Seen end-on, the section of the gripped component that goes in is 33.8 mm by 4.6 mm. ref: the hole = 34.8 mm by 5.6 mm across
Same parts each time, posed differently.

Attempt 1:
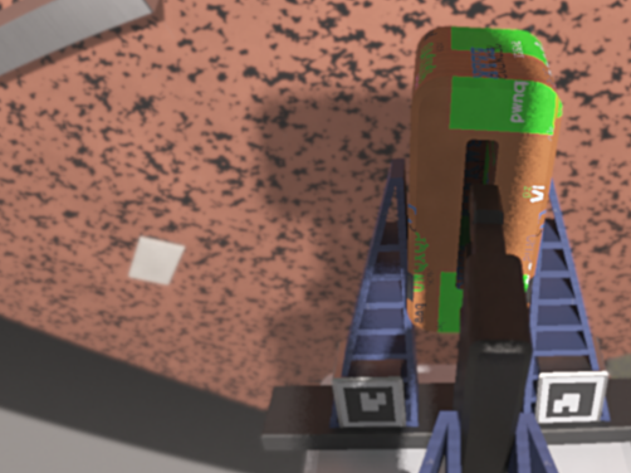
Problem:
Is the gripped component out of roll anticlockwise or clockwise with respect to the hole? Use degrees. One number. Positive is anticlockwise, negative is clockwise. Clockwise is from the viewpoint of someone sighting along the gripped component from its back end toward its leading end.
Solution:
0
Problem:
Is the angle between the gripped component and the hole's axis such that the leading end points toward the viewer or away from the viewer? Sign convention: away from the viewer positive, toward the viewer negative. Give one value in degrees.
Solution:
0
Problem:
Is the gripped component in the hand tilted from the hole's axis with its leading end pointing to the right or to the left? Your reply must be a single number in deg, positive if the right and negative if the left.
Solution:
0
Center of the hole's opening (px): [475, 220]

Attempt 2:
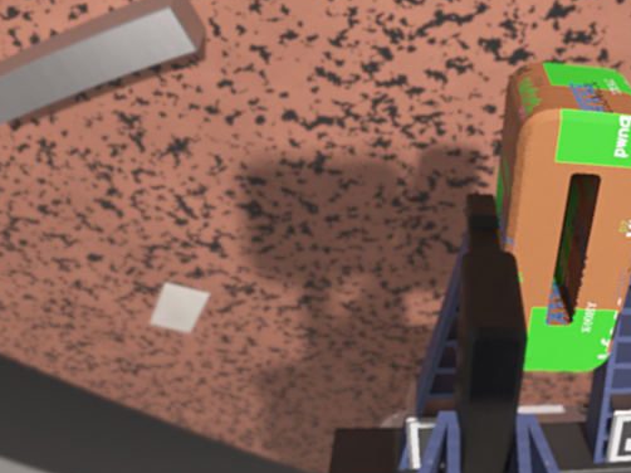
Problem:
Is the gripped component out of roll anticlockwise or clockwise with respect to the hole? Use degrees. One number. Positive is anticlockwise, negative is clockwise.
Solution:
1
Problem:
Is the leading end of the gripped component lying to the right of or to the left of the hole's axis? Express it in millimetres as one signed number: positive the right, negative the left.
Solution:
-17.5
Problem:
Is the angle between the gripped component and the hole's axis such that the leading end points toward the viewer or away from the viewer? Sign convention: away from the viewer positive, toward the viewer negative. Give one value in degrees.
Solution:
0
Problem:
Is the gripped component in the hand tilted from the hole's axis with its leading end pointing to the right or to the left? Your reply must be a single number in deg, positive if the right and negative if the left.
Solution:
0
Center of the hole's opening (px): [571, 255]

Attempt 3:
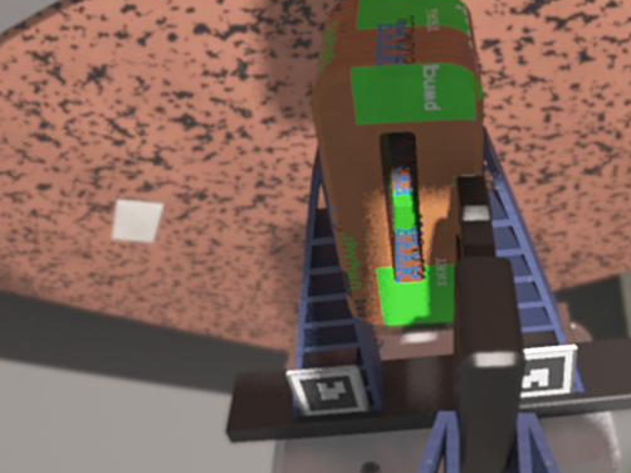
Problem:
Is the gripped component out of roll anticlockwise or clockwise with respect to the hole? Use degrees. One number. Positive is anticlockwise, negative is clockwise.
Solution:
-1
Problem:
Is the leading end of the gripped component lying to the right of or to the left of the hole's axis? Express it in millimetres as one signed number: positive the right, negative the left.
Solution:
10.7
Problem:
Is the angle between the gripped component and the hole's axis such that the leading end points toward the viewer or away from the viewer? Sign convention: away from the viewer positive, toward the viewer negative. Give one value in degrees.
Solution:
3
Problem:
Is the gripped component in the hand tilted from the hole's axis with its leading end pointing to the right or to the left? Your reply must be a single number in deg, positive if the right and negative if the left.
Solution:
0
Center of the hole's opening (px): [403, 215]

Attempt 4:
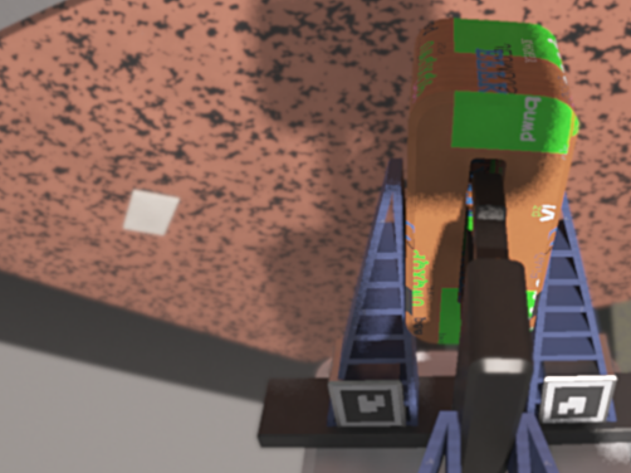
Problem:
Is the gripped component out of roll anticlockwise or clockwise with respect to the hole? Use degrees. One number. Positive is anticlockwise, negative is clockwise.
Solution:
0
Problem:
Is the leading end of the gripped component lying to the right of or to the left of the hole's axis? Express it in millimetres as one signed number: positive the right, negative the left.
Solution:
0.0
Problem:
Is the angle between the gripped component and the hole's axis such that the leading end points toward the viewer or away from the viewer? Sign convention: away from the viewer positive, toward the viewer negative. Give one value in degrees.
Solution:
0
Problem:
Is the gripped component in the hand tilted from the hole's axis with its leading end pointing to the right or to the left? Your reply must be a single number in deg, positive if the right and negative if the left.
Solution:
0
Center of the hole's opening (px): [479, 239]

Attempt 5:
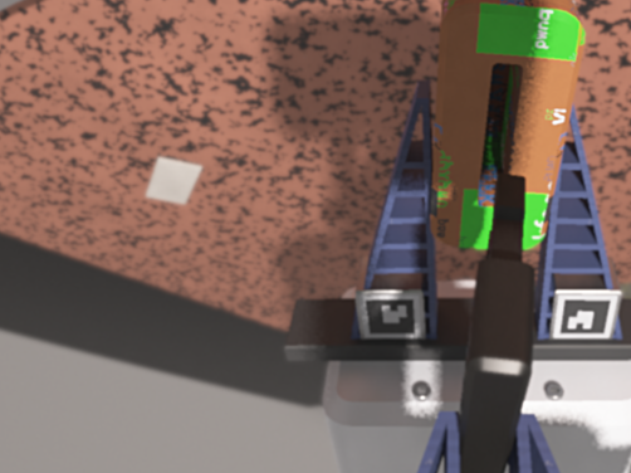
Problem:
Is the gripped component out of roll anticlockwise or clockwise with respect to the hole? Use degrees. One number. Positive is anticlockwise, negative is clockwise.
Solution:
0
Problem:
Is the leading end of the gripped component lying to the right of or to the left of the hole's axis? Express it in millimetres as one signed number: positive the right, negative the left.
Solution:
-0.5
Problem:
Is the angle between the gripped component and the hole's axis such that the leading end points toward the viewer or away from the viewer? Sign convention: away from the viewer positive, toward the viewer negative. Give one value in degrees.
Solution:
1
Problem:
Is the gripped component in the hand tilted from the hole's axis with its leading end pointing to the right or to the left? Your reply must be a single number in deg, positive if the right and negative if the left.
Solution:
5
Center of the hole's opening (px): [498, 140]

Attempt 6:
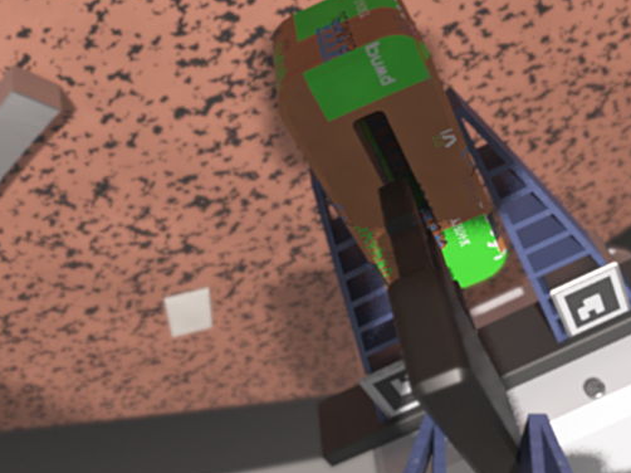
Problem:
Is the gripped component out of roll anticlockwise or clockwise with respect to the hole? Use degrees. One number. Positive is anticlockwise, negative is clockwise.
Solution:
1
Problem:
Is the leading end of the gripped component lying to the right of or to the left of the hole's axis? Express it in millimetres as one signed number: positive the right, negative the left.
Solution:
0.4
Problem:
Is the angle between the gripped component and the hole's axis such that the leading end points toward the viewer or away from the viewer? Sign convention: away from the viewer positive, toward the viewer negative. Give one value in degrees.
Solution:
-3
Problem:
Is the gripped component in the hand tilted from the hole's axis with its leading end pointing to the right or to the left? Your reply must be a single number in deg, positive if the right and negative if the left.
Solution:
1
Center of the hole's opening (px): [403, 189]

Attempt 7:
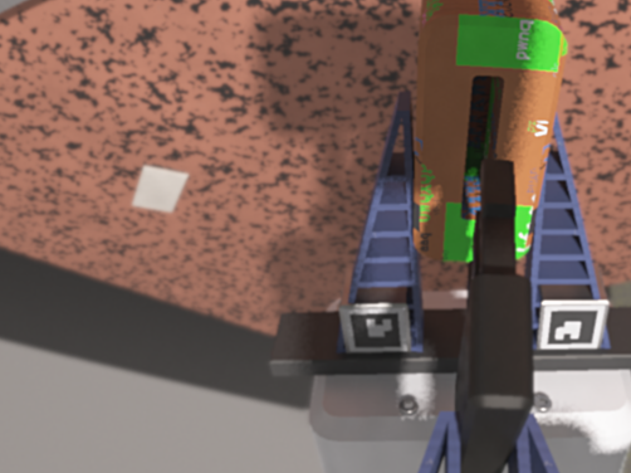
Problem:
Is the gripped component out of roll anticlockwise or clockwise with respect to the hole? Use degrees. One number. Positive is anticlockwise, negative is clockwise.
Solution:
0
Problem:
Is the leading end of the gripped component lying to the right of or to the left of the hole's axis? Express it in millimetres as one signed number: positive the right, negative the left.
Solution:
0.7
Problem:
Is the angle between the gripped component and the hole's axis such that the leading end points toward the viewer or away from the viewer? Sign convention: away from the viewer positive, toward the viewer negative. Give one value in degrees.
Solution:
-11
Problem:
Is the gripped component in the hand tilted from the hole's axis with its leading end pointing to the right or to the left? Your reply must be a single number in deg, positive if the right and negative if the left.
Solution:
3
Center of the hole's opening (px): [480, 153]

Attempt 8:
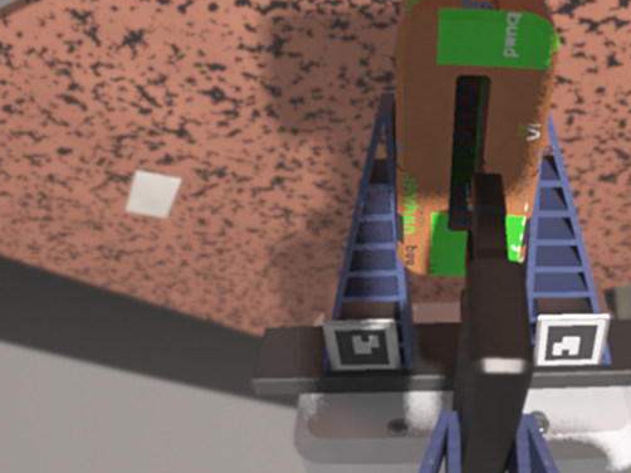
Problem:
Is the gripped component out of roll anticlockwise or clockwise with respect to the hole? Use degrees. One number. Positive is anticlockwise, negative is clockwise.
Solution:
-1
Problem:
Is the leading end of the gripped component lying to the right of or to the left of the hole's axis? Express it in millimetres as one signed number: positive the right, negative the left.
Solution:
1.5
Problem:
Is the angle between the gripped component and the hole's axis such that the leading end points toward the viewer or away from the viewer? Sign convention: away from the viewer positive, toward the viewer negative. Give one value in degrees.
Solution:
0
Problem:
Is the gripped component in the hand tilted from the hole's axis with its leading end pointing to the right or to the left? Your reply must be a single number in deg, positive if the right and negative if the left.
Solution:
0
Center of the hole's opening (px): [467, 160]
